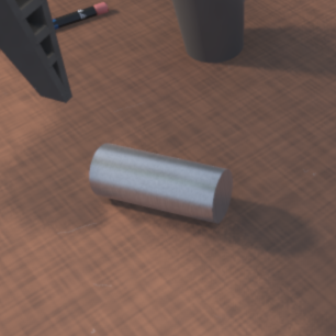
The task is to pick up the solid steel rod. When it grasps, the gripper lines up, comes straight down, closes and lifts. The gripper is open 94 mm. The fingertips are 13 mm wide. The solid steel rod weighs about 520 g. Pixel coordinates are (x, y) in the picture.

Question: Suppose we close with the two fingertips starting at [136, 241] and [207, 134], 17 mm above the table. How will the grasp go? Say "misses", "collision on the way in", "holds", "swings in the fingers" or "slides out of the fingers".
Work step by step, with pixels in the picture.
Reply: Way in: clear.
The fingers overlap it by 16 mm from their tips.
Width at the pads: 33 mm
Once gripped, the pads press on it about 5° from head-on.
Weight: about 520 g
Center of mass: [162, 182], 8 mm horizontally from the middle of where it's gripped
The pads can hold that.
Answer: holds
